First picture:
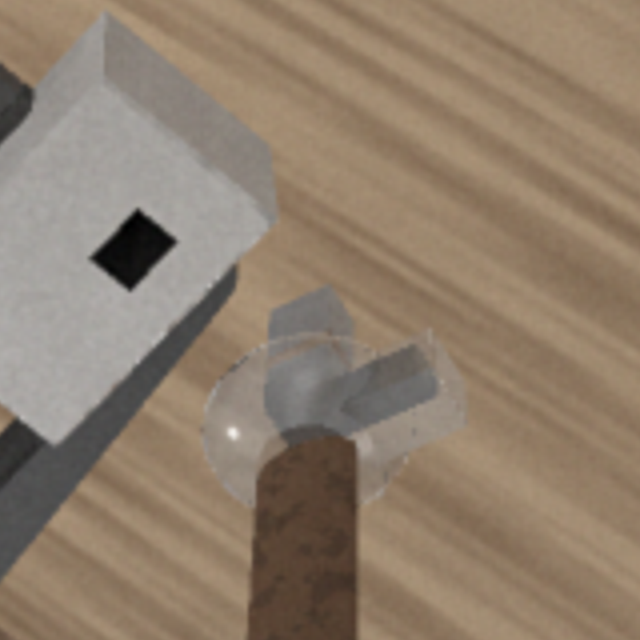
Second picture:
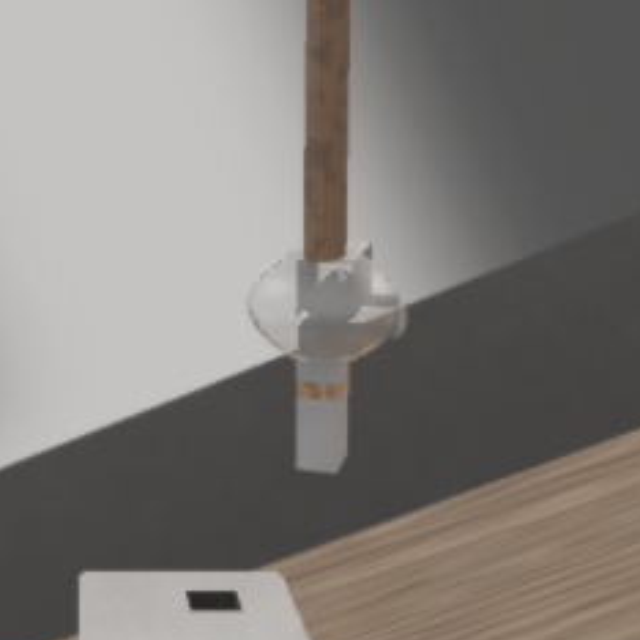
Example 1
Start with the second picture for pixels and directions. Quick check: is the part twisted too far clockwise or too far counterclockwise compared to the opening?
clockwise
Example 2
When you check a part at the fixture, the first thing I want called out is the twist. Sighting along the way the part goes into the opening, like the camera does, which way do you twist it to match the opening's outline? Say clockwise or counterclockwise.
counterclockwise
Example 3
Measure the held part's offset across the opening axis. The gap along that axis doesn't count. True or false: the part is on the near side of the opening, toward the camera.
False
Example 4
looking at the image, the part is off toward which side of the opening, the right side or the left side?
the right side
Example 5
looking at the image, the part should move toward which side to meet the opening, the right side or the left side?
the left side
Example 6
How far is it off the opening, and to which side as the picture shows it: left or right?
9.8 mm to the right
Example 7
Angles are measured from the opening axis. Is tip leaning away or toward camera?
away
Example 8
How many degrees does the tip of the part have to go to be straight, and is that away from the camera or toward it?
7°, toward the camera
